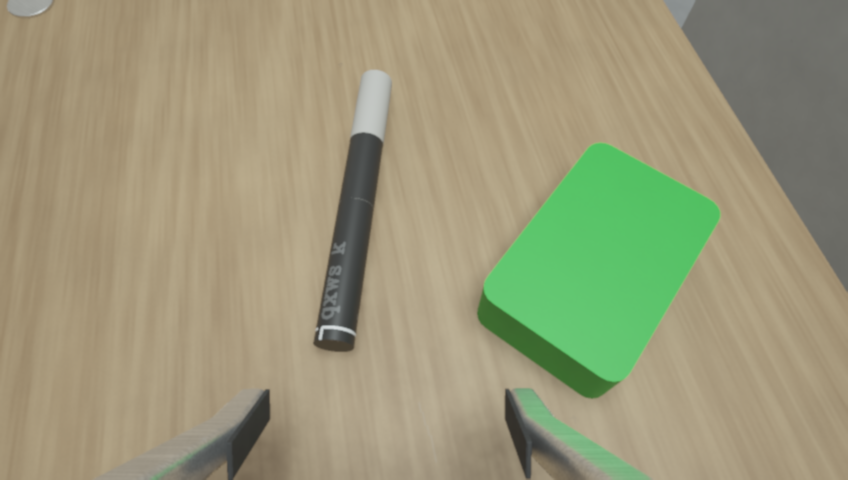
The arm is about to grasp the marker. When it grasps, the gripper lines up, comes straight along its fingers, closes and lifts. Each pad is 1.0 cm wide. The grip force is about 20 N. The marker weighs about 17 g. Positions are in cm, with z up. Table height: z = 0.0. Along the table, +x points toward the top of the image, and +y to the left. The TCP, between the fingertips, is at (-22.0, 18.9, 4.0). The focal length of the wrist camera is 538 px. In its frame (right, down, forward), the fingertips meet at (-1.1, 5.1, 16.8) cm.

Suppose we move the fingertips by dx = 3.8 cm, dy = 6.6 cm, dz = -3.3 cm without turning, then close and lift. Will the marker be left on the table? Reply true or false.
true

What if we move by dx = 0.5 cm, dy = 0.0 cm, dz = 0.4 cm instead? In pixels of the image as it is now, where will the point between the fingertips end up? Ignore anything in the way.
(387, 384)
